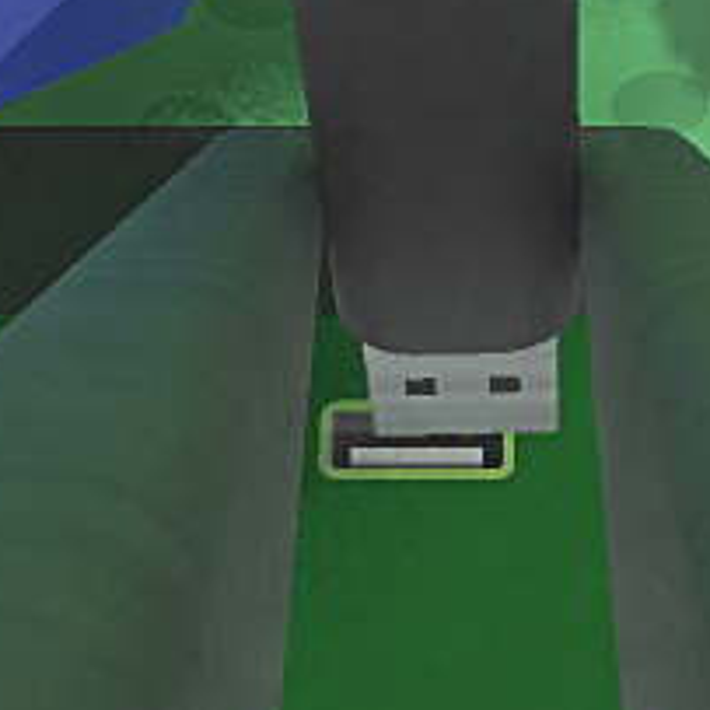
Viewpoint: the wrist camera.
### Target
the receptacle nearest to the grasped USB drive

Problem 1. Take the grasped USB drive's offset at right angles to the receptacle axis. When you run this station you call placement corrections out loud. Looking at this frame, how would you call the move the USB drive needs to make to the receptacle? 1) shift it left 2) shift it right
1
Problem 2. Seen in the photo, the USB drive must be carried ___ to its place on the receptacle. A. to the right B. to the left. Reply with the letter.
B
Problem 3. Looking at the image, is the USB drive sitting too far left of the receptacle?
No
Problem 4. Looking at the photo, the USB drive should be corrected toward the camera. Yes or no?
No
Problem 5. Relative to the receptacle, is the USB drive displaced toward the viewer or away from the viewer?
Toward the viewer
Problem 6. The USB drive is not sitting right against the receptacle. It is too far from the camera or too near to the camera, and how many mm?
Too near to the camera, by 7.6 mm.
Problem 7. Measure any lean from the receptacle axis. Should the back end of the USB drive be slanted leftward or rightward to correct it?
It should be slanted rightward.
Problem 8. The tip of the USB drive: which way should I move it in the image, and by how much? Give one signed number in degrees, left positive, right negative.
2.8°
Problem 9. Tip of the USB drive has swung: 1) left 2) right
2
